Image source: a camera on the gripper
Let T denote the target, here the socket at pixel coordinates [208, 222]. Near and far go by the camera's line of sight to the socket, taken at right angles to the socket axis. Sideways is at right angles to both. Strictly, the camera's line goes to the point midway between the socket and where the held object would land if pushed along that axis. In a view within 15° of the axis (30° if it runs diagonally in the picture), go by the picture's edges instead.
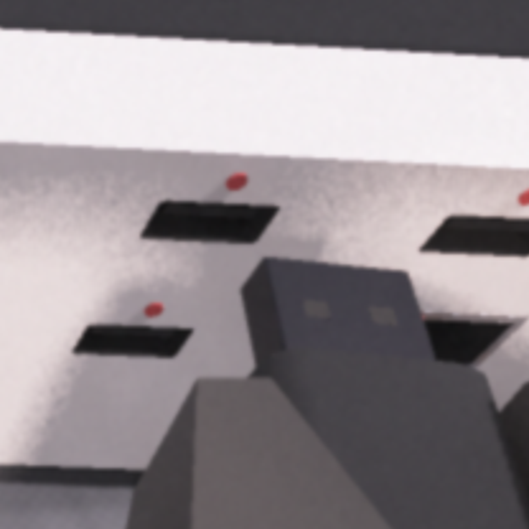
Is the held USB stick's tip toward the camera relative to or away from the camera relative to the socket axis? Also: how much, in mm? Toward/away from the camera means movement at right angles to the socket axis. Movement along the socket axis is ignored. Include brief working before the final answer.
Tip at (321,279), socket at (208,222)
Gap along the axis ≈ 17.5 mm
Pushed straight in, it lands at (253,151)
Its miss has a component of 44.3 px toward the camera
Scale that way ≈ 6.79 px/mm
Offset = 44.3 / 6.79 = 6.5 mm
Answer: 6.5 mm toward

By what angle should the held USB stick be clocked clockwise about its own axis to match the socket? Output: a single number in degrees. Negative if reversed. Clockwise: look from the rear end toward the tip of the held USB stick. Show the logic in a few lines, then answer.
Across its tip, its midline runs from (250,271) to (393,286)
Matched to the socket, that would run from (252,269) to (391,288)
So it's rolled about 3° counterclockwise
Answer: 3

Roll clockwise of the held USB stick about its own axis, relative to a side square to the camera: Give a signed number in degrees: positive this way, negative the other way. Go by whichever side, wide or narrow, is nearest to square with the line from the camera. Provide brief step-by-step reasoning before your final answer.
Across its tip, its midline runs from (250,271) to (393,286)
Square to the camera, that would run from (244,299) to (404,257)
So it's rolled about 35° clockwise
Answer: 35

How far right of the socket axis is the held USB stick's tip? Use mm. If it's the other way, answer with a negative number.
6.1

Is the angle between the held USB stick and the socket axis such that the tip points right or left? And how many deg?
9° right

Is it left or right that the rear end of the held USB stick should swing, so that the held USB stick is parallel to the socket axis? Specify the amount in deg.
9° right

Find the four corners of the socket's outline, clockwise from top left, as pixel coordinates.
(160,199), (282,205), (255,244), (137,239)

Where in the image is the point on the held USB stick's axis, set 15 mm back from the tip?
(357,420)

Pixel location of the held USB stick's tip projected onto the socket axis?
(267,348)

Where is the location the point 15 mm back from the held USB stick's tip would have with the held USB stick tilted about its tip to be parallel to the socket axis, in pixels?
(392,412)
